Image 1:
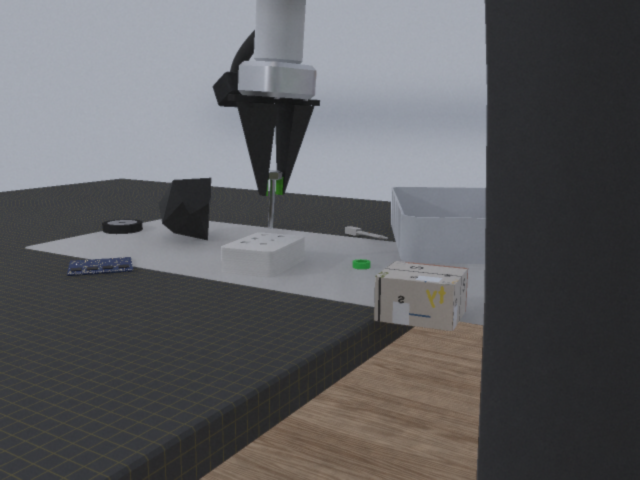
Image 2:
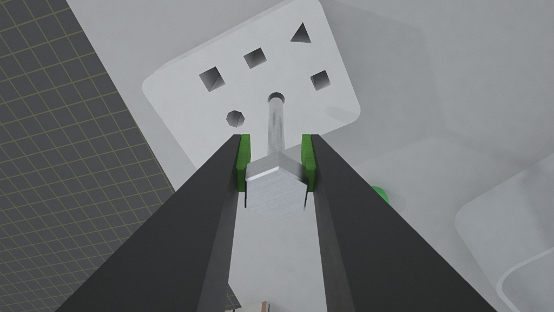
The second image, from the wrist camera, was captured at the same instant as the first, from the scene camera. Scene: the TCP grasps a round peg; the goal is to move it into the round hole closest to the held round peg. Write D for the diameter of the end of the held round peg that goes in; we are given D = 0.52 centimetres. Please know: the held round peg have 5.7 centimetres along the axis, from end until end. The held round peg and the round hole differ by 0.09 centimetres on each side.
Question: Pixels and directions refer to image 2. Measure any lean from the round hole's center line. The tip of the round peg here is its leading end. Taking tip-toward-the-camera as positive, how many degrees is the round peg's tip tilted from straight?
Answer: 3 degrees
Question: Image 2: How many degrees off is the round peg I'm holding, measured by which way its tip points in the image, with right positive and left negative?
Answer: -2°
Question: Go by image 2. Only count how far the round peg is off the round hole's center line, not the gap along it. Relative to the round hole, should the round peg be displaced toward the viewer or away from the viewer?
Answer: Away from the viewer
